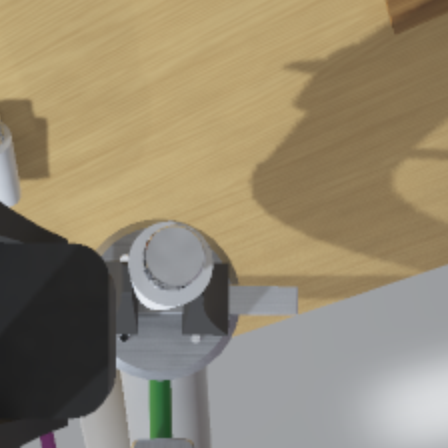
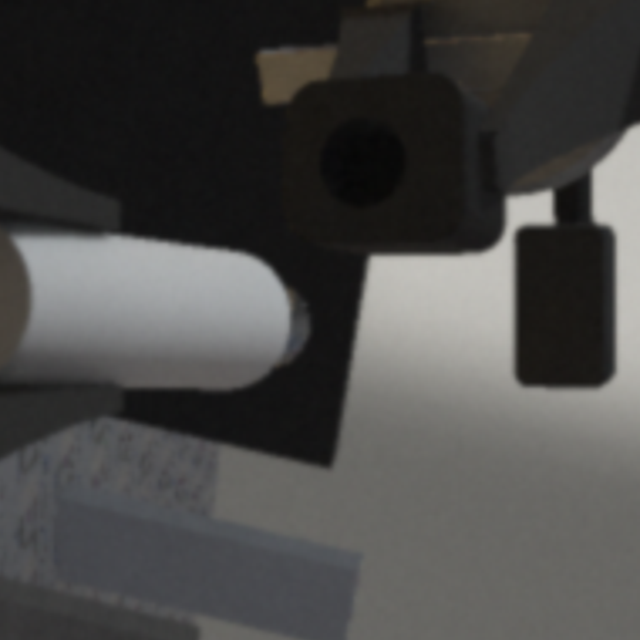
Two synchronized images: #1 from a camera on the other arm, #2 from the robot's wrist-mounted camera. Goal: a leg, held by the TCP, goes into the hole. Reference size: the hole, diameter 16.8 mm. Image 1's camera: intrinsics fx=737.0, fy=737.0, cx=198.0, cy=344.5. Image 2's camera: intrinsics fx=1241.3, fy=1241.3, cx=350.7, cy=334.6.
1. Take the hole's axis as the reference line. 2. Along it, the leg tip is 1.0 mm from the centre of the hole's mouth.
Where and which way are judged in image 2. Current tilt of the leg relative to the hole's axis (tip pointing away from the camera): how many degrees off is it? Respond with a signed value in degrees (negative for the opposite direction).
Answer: -1
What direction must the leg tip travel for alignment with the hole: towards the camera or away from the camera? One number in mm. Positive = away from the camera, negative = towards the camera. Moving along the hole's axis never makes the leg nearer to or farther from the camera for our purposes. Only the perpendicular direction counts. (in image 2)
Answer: -10.8
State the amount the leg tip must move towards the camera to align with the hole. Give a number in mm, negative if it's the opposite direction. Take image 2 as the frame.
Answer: 10.8
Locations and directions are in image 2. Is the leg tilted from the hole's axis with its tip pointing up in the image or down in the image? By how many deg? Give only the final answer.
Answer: down, 1°
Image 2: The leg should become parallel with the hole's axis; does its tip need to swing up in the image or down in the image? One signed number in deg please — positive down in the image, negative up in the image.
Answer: -1
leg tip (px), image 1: [175, 255]
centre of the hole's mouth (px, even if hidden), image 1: [54, 324]
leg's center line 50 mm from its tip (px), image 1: [165, 273]
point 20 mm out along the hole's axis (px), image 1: [63, 326]
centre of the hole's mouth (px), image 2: [362, 162]
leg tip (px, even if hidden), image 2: [271, 324]
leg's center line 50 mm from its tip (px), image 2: [139, 313]
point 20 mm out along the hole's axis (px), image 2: [324, 146]
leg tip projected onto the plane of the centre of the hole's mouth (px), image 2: [273, 324]
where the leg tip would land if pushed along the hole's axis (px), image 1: [175, 255]
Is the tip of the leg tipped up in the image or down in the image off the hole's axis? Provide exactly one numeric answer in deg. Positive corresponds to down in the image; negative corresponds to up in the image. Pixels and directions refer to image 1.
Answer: 0
